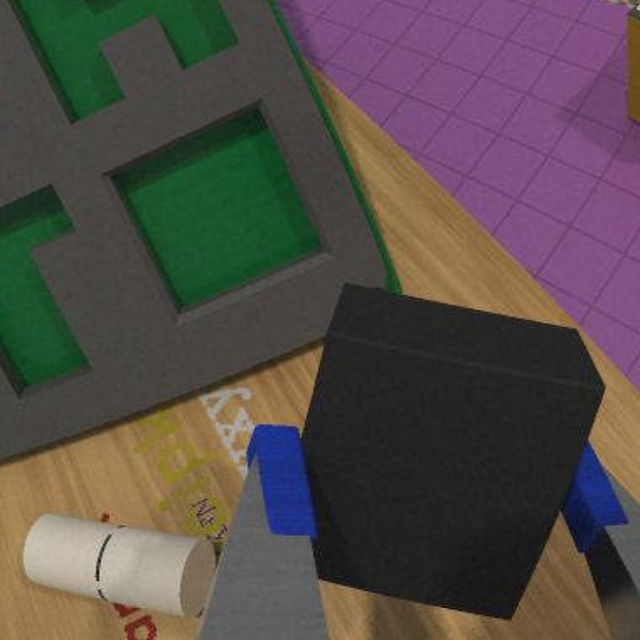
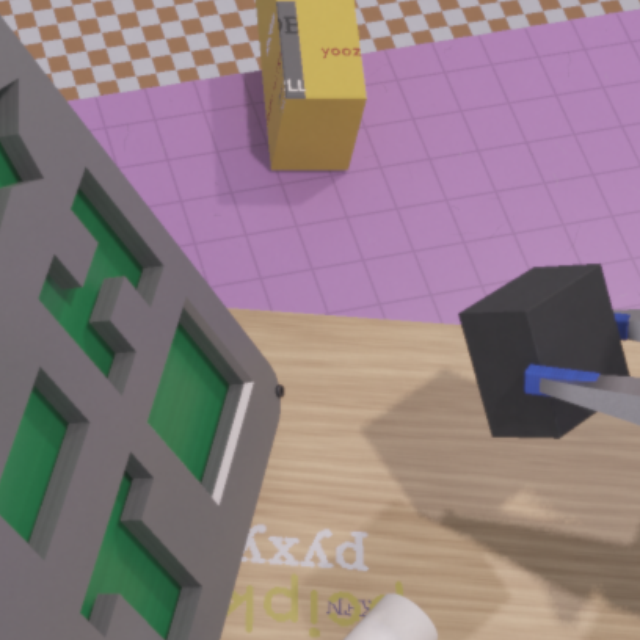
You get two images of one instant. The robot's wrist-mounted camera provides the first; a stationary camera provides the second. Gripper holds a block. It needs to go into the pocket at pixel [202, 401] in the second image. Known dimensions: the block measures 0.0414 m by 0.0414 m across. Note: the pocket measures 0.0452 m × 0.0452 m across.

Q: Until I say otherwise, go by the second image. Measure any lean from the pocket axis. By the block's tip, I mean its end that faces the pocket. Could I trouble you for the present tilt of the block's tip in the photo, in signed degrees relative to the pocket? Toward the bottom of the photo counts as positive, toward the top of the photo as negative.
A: -3°

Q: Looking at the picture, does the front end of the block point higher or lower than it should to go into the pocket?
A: higher

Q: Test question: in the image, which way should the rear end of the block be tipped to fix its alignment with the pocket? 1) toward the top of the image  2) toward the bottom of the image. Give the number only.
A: 1

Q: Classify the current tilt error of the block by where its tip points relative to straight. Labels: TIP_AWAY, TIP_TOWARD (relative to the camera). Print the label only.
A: TIP_AWAY

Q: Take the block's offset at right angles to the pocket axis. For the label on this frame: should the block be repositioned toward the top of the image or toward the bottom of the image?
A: Bottom

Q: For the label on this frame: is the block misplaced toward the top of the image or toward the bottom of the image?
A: Top

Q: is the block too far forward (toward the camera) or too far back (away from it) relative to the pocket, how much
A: too far back, 37.9 mm

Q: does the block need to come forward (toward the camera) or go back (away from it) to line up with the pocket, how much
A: forward, 37.9 mm

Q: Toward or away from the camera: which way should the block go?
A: Toward the camera

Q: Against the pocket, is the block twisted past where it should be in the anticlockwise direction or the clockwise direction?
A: clockwise
